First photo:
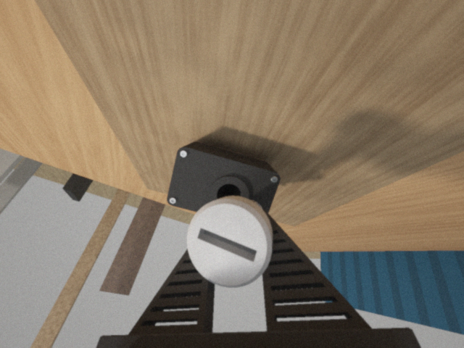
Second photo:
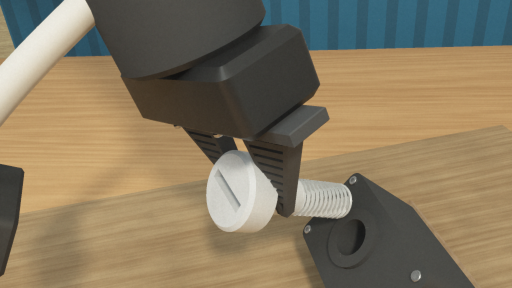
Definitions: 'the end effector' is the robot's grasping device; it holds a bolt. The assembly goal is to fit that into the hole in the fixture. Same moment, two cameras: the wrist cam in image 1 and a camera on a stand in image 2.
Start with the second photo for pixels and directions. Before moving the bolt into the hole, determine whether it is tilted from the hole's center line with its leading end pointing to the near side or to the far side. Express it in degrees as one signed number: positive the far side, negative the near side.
12.3

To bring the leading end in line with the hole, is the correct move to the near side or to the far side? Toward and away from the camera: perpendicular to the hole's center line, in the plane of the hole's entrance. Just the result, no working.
Near side

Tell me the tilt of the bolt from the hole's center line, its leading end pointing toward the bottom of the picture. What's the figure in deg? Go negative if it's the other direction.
-16.6
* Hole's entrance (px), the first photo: (229, 195)
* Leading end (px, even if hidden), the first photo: (250, 211)
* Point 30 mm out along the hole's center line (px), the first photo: (228, 211)
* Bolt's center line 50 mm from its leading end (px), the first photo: (239, 227)
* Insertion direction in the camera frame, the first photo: [-0.02, -0.24, 0.97]
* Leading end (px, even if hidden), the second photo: (339, 201)
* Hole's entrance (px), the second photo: (350, 237)
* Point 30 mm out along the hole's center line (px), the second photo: (310, 215)
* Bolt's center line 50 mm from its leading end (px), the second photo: (271, 194)
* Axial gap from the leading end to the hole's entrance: 4.9 mm
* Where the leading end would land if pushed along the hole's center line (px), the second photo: (345, 204)
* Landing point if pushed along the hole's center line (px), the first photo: (250, 209)

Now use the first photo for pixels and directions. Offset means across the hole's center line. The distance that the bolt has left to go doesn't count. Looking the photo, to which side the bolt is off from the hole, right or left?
Right

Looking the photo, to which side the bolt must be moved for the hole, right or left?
Left
